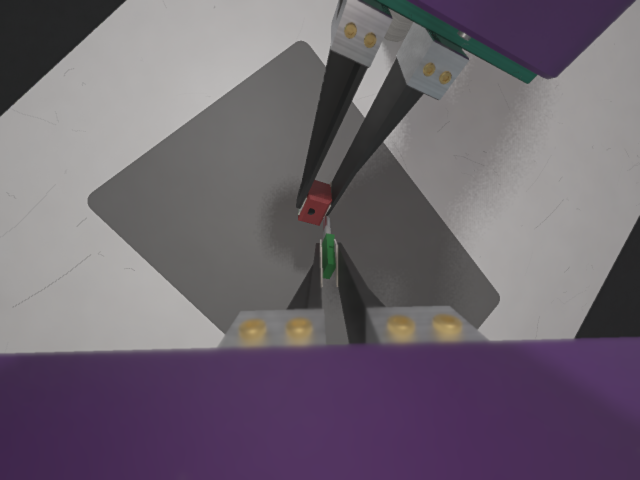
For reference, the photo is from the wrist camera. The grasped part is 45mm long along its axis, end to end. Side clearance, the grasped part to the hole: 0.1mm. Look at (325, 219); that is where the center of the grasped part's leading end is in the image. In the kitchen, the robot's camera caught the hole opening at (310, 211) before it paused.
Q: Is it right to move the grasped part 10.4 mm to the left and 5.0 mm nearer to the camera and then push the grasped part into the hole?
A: Not yet. Twist the grasped part 4° clockwise, as seen from its tail end. Then make that move, and slide it straight in.
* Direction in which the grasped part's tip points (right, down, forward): [-0.02, -0.72, 0.70]
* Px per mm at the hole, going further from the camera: 1.1
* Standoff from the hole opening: 2.4 mm
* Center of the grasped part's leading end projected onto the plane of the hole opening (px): (325, 216)
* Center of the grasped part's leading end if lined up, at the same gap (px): (310, 213)
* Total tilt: 0°
